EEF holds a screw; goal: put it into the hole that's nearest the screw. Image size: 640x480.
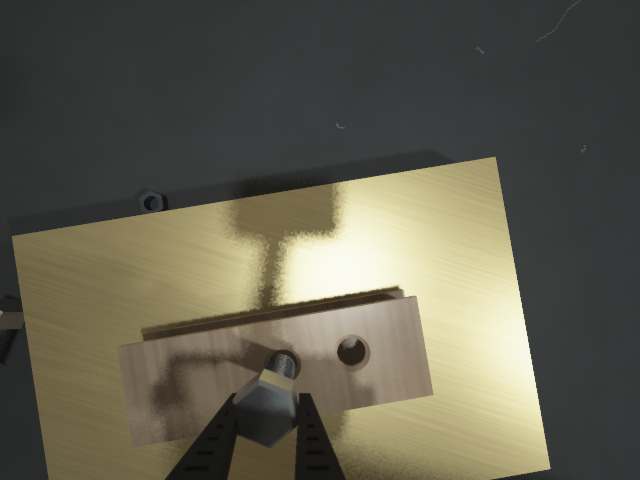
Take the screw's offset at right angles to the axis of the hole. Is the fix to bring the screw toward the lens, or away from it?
Toward the lens, 1 mm.
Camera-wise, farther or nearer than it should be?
Farther
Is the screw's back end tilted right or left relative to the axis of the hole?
Left
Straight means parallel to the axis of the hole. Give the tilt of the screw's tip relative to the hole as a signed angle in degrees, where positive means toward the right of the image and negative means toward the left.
+2°
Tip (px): (281, 367)
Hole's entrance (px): (282, 365)
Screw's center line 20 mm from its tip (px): (273, 388)
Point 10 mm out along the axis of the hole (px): (279, 374)
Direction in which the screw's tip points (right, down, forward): [0.02, 0.02, 1.00]
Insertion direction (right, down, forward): [-0.01, 0.02, 1.00]
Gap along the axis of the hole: 0 mm
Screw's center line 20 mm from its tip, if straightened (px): (275, 389)
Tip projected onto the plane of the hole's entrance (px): (281, 367)
